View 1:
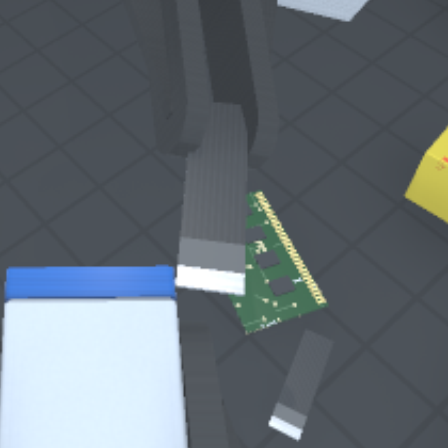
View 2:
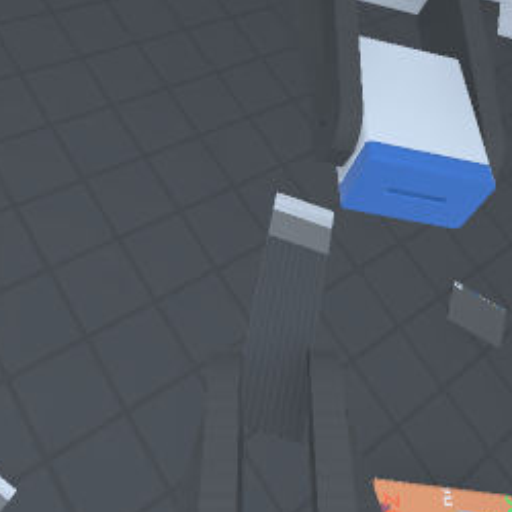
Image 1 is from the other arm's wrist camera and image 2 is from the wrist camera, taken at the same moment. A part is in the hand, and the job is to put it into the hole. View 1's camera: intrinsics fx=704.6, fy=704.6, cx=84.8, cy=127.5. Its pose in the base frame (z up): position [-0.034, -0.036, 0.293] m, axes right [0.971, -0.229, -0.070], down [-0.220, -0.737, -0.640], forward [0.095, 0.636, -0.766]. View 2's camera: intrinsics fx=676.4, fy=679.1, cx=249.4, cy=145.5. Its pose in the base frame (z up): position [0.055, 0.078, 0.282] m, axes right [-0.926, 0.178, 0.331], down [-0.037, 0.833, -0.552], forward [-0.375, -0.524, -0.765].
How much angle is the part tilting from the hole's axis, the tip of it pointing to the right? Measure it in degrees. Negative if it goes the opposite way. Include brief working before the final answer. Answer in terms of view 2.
Tip at [305, 203]
30 mm back along its center line: [281, 343]
If it were straight, that would be at [313, 344]
The difference has a component of 32.1 px to the left
At about 5.81 px/mm, that's 32.1 / 5.81 = 5.5 mm
Its back end leans asin(5.5 / 30) = 11° that way, so its tip points to the right
Final answer: 11

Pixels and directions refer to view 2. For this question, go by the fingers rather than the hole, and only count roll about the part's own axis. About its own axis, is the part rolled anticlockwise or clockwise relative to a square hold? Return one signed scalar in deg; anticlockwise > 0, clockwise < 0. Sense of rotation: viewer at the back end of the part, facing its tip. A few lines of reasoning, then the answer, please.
Across its tip, its midline runs from [276, 193] to [333, 212]
Square in the fingers, that would run from [275, 198] to [335, 207]
So it's rolled about 19° clockwise
Final answer: -19
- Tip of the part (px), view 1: [209, 290]
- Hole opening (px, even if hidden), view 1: [90, 285]
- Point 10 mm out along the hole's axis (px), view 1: [89, 232]
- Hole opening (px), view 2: [416, 196]
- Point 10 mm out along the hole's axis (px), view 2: [425, 238]
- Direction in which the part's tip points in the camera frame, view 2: [0.19, -0.75, 0.63]
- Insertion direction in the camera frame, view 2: [0.01, -0.75, 0.67]
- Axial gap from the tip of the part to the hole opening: 1.5 mm
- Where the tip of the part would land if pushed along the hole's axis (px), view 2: [304, 197]
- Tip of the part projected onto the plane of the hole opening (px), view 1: [210, 298]

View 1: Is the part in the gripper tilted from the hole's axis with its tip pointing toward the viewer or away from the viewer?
Toward

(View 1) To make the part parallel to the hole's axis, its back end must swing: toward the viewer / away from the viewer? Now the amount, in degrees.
Toward, 5°
